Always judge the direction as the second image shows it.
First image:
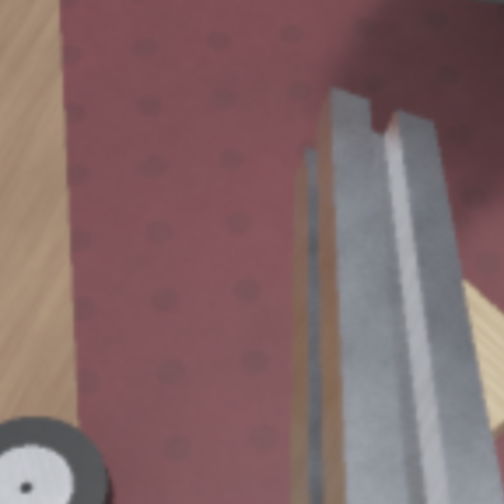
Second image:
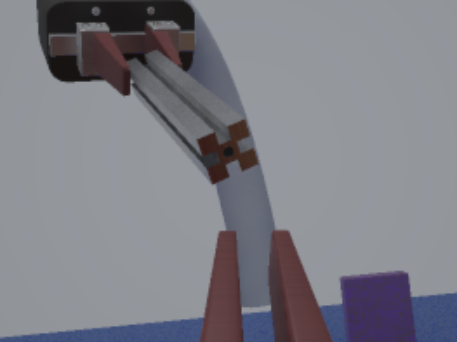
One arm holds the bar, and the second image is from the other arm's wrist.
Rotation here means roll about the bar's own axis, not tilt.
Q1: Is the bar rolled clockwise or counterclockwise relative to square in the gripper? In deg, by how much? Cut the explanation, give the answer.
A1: counterclockwise, 19°

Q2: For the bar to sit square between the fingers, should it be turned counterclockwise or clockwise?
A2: clockwise
